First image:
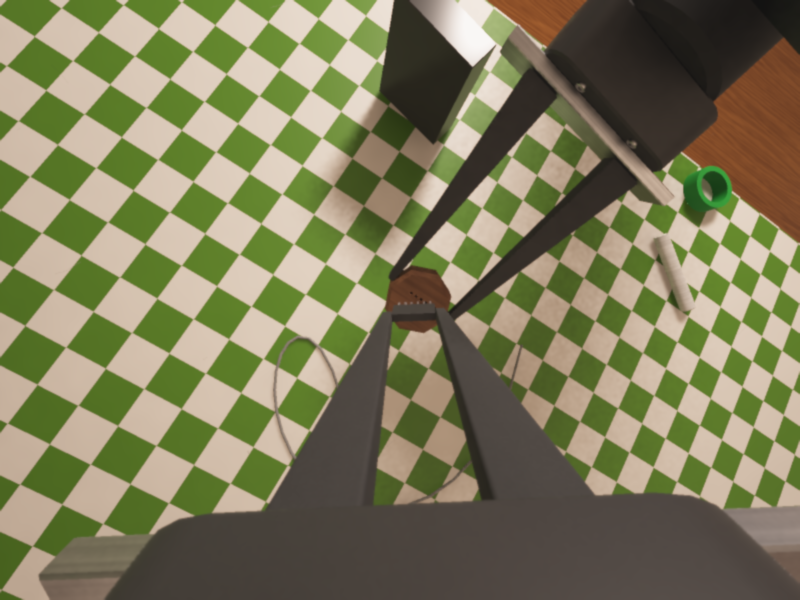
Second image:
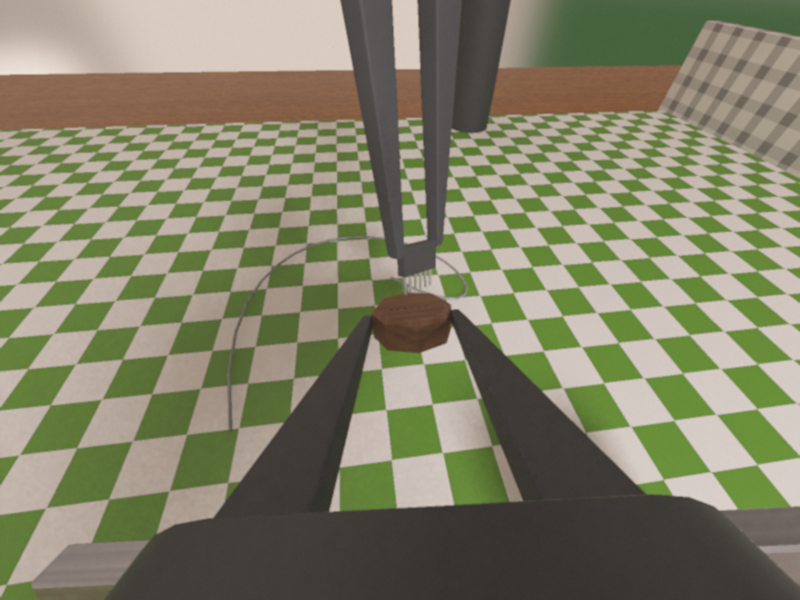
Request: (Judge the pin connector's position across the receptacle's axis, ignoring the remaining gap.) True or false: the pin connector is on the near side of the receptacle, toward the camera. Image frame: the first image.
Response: True
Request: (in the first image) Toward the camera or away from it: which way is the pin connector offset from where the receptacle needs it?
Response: Toward
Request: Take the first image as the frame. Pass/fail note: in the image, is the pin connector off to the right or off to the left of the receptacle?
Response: Off to the left
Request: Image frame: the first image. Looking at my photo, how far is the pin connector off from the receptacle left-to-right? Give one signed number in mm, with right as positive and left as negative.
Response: -5 mm
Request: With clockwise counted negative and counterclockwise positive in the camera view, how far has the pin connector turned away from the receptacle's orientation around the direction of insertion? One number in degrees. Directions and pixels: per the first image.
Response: +37°
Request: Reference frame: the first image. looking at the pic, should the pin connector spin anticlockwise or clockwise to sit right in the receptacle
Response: clockwise
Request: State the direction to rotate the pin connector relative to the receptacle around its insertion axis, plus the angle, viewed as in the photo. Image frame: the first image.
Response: clockwise, 37°
